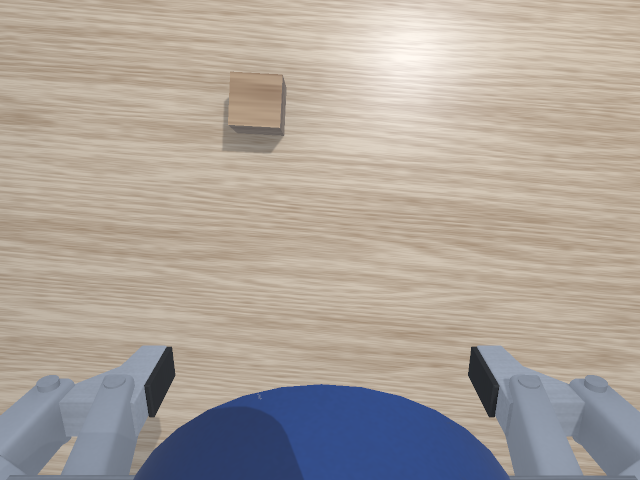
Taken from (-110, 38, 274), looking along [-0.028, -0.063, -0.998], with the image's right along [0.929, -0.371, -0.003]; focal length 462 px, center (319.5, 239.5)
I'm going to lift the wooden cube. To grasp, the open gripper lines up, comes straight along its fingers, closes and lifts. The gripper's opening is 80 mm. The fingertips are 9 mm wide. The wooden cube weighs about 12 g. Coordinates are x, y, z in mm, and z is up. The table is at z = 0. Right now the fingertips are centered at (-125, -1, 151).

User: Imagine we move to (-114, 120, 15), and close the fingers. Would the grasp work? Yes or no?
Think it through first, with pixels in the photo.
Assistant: Open fingertips: (186, 71) and (331, 71)
Their height above the table: 15 mm
Way in: clear.
The fingers overlap it by 15 mm from their tips.
Width at the pads: 27 mm
Once gripped, the pads press on it head-on.
Weight: about 12 g
Center of mass: (258, 105)
The pads can hold that.
Answer: Yes

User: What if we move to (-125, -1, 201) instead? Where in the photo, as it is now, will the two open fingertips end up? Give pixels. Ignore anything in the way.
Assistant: (77, 460) and (566, 461)

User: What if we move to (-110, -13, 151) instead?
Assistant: (242, 383) and (537, 383)

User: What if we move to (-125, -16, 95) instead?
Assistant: (235, 349) and (437, 349)

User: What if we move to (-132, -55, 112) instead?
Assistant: (249, 466) and (469, 467)
